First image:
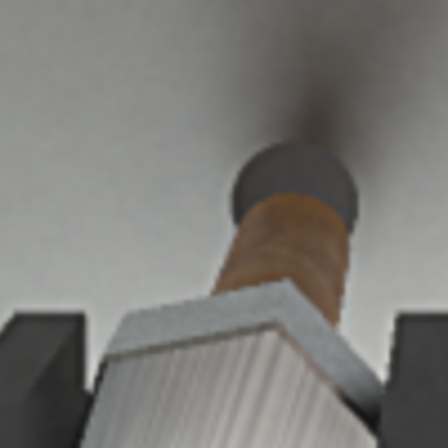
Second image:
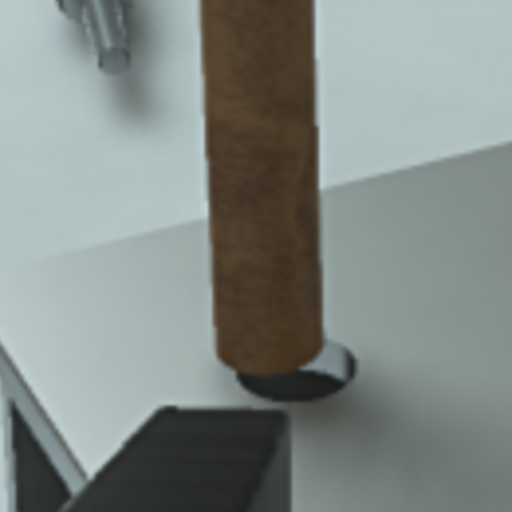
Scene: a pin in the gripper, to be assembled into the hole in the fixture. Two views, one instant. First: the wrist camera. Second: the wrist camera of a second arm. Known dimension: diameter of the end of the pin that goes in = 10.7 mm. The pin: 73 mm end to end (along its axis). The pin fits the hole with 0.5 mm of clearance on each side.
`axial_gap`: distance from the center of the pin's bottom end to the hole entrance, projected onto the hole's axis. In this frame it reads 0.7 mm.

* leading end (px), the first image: (292, 250)
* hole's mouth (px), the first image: (294, 204)
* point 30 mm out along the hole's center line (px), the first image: (266, 272)
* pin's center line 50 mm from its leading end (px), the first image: (251, 390)
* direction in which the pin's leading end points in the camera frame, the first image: [-0.02, -0.19, 0.98]
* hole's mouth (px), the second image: (296, 368)
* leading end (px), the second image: (269, 344)
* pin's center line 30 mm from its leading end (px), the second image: (259, 74)
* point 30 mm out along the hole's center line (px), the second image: (291, 95)
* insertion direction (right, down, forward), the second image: [-0.04, 0.93, 0.37]
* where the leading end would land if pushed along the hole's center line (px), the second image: (269, 351)
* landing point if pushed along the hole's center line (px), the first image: (292, 249)
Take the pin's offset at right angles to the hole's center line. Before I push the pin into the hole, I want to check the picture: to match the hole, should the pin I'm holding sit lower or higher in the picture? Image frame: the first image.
higher
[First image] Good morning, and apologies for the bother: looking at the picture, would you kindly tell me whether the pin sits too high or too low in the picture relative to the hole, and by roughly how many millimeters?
Too low, by 4.1 mm
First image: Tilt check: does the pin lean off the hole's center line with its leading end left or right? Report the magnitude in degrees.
left, 1 degree
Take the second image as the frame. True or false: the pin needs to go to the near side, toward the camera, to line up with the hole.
True
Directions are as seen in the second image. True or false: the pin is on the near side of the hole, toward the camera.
False
